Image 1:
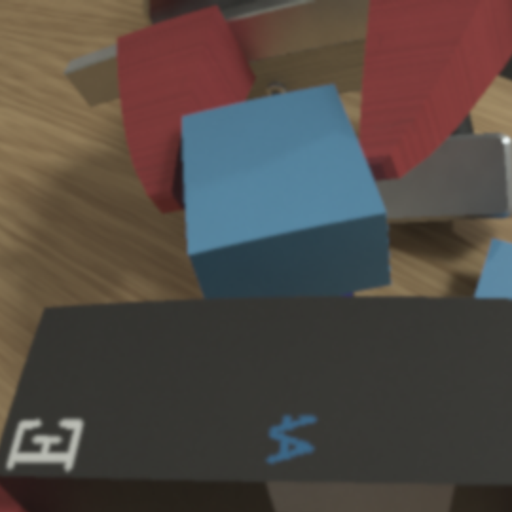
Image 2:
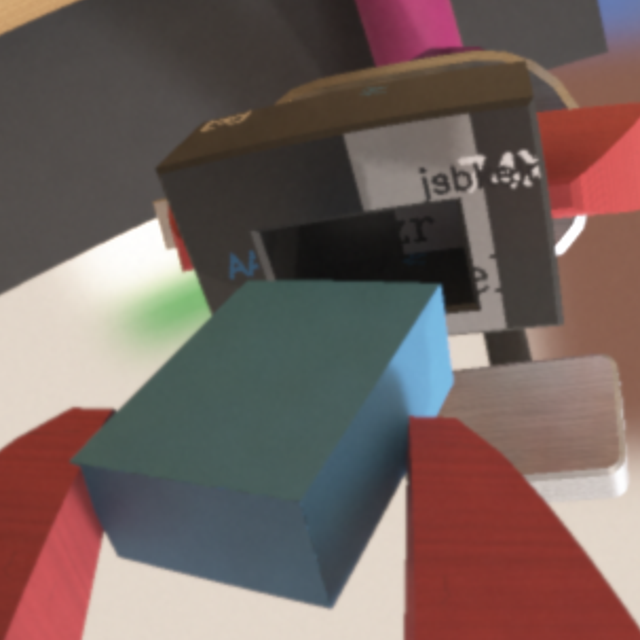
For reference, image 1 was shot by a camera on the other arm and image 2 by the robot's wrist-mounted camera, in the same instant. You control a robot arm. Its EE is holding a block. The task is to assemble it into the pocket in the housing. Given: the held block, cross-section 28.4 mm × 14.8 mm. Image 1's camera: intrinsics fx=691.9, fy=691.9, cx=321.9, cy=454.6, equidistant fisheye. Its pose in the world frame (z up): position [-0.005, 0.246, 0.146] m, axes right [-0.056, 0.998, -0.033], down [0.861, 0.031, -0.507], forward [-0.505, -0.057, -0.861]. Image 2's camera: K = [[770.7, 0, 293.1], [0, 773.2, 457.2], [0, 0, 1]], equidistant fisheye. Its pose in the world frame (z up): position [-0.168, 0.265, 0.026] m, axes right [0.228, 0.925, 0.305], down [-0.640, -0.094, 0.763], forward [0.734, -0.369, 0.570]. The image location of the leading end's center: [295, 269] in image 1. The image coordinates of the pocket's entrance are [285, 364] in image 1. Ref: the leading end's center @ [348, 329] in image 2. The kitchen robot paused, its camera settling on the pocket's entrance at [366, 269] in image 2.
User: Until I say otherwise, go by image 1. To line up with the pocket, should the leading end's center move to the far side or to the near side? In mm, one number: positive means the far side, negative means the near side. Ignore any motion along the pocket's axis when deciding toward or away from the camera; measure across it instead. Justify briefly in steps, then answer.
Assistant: Image 1: leading end at [295, 269], pocket at [285, 364]
Image 2: leading end at [348, 329], pocket at [366, 269]
Let g be the gap along the axis, d the offset away from image 1's camera, and s the offset to the right in image 1
s ≈ -0.1 mm
In image 1 it looks 14.1 mm out along the axis: 0.81 g - 0.59 d = 14.1
In image 2 it looks 0.1 mm across the axis (right is positive): -0.62 d + 0.78 s = 0.1
Solving: g = 17.2 mm, d = -0.3 mm
=> 0.3
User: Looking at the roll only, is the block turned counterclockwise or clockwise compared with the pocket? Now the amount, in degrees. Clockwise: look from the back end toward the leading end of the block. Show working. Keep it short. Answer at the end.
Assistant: Across its leading end, its midline runs from [201, 290] to [389, 250]
Matched to the pocket, that would run from [200, 287] to [389, 253]
So it's rolled about 3° clockwise
=> Clockwise, 3 degrees
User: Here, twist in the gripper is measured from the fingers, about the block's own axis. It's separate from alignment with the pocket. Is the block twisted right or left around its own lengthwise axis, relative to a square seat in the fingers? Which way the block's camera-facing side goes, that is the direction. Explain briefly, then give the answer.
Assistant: Across its leading end, its midline runs from [201, 290] to [389, 250]
Square in the fingers, that would run from [207, 303] to [386, 236]
So it's rolled about 12° right
=> Right
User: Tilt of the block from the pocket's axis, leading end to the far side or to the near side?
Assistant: Near side
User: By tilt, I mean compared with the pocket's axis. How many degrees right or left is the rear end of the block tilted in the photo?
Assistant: 12° left.
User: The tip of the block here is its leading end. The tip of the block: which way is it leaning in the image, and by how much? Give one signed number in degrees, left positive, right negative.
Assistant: -12°
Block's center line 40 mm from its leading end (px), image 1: [264, 132]
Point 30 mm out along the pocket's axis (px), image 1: [301, 214]
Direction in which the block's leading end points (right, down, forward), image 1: [0.17, 0.83, -0.53]
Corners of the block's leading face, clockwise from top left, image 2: [247, 280], [440, 283], [453, 381], [272, 367]
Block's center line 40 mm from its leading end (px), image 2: [196, 530]
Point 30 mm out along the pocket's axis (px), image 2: [331, 382]
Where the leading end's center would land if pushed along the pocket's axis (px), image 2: [366, 270]
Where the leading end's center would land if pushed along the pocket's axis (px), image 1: [284, 363]
